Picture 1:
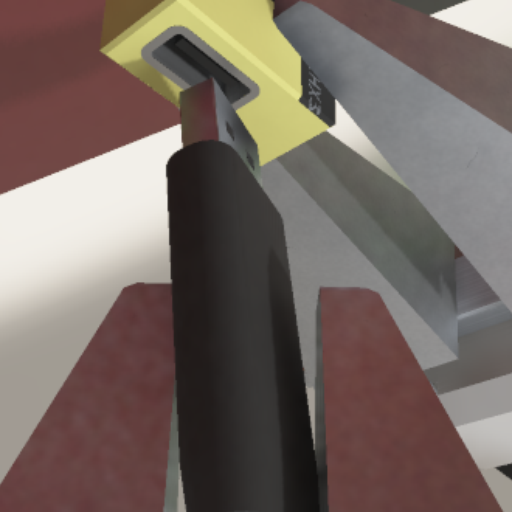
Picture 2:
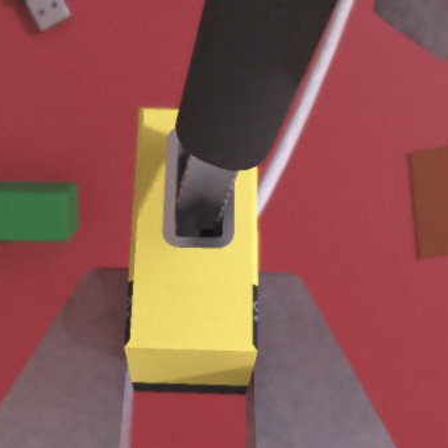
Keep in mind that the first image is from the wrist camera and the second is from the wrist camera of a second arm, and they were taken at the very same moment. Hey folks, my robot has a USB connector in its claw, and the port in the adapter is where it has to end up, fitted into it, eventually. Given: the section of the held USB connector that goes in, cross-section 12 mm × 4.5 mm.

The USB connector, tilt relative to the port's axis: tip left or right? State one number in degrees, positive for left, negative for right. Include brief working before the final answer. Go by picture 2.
Tip at [214, 166]
20 mm back along its center line: [266, 15]
If it were straight, that would be at [225, 15]
The difference has a component of 41.8 px right
At about 13.52 px/mm, that's 41.8 / 13.52 = 3.1 mm
Its rear end leans asin(3.1 / 20) = 9° that way, so its tip points left
Answer: 9
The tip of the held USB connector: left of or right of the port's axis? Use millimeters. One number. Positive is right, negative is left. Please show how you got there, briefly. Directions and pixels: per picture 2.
Tip at [214, 166], port at [199, 185]
Gap along the axis ≈ 6.7 mm
Pushed straight in, it lands at [212, 201]
Its miss has a component of 13.2 px right
Scale that way ≈ 9.38 px/mm
Offset = 13.2 / 9.38 = 1.4 mm
Answer: 1.4
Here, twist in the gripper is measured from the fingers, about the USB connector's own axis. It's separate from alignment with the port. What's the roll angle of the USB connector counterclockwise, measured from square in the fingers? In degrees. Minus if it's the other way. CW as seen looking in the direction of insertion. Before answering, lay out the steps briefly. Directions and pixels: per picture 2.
Across its tip, its midline runs from [193, 158] to [235, 174]
Square in the fingers, that would run from [198, 151] to [230, 181]
So it's rolled about 26° counterclockwise
Answer: 26
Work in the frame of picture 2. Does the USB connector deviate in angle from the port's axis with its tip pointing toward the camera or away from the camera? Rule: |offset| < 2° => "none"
none
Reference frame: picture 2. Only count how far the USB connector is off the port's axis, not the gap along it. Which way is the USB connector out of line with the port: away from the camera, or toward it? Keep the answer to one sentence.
It is out of line toward the camera.
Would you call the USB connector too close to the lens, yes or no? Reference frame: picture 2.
Yes
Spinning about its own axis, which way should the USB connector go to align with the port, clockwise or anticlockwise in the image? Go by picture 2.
It should go anticlockwise.
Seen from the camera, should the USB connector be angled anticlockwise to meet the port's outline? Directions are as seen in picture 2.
Yes
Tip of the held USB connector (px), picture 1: [219, 119]
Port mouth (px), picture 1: [201, 72]
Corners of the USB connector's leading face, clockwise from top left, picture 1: [177, 91], [212, 75], [258, 144], [225, 158]
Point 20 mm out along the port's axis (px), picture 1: [194, 208]
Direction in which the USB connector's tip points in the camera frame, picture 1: [-0.08, -0.83, 0.55]
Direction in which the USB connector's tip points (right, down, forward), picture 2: [-0.15, 0.36, 0.92]
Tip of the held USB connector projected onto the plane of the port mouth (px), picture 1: [221, 76]
